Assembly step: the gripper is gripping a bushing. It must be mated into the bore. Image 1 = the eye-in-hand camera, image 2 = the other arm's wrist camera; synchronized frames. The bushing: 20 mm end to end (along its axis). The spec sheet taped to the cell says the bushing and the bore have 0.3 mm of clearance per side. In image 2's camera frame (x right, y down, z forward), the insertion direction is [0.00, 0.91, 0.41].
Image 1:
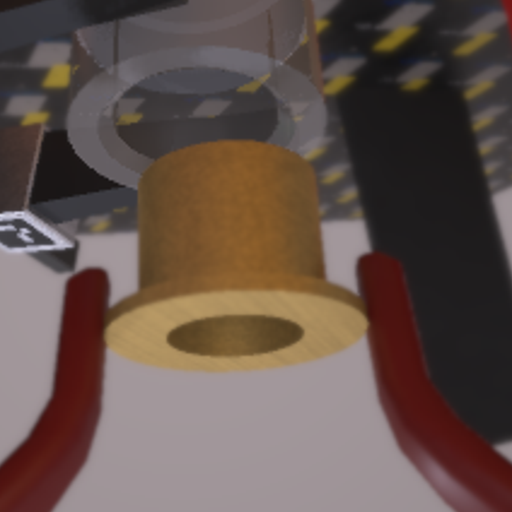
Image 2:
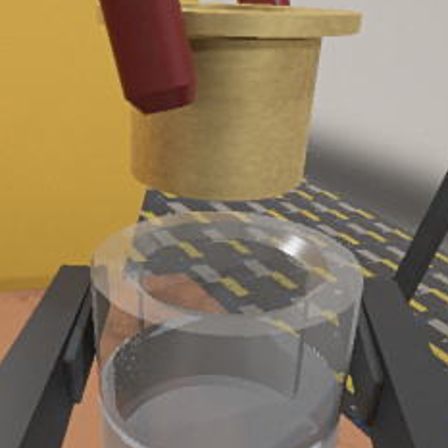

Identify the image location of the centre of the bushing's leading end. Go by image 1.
[226, 187]
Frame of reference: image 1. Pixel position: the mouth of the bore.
[196, 132]
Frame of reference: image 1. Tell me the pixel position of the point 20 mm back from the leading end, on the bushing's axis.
[234, 334]
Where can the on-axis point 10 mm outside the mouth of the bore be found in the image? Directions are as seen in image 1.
[198, 193]
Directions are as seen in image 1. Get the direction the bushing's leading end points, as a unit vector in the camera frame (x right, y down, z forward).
[-0.03, -0.91, 0.42]
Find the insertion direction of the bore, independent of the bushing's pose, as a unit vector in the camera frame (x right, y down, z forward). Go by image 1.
[-0.02, -0.89, 0.45]
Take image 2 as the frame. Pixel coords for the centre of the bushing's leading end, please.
[215, 170]
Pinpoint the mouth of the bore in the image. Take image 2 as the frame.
[223, 259]
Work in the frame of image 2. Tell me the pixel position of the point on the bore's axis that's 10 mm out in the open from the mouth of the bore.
[226, 189]
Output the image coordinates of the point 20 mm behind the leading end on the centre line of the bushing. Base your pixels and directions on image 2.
[226, 10]
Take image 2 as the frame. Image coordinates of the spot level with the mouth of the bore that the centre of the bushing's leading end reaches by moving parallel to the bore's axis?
[212, 244]
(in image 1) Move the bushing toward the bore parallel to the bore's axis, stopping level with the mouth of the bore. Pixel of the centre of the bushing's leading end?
[222, 116]
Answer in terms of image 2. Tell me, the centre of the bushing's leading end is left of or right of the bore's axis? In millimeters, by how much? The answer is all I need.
left, 1.6 mm
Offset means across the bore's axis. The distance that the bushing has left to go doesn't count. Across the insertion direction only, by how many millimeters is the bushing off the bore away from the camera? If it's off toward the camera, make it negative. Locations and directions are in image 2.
+4.6 mm
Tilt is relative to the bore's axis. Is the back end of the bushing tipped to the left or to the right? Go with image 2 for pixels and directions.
right
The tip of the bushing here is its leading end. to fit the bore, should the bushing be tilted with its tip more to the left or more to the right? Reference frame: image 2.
right
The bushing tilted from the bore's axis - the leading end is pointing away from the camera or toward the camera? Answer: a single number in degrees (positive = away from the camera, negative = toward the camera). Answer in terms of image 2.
0.7
